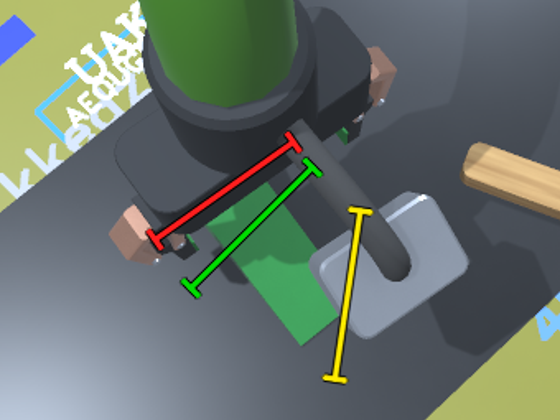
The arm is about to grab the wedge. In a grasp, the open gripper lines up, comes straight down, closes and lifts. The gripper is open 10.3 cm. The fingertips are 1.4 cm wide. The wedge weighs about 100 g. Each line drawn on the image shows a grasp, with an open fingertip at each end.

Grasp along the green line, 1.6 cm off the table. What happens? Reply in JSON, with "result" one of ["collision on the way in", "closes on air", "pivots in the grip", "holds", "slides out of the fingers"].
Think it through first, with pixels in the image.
Open fingertips: (190, 288) and (312, 167)
Way in: clear.
The fingers overlap it by 2.4 cm from their tips.
Width at the pads: 4.3 cm
Once gripped, the pads press on it about 5° from head-on.
Weight: about 100 g
Center of mass: (257, 233), 0.6 cm horizontally from the middle of where it's gripped
The pads can hold that.
Answer: {"result": "holds"}
